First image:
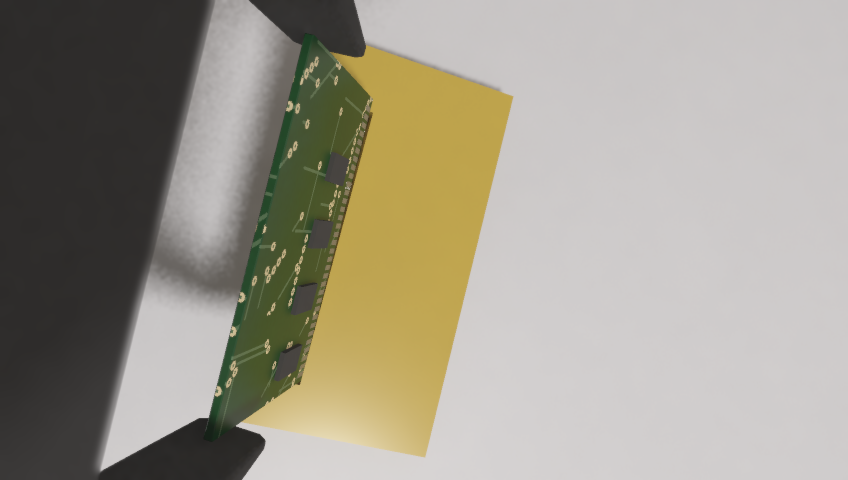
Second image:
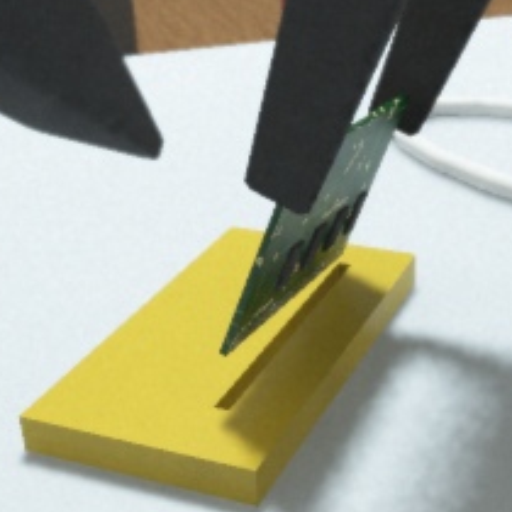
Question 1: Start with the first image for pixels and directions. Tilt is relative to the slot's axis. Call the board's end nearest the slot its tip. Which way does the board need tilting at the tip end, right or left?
Left
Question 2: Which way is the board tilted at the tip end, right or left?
Right
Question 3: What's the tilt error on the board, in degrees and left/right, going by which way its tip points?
21° right
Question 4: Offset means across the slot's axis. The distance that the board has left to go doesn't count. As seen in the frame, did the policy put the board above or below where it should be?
Above
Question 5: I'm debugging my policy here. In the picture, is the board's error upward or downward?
Upward
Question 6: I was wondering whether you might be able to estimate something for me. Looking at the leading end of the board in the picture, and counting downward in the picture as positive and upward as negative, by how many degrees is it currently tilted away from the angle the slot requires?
-2°
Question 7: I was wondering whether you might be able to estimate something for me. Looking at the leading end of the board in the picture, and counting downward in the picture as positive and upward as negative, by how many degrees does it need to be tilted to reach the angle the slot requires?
+2°
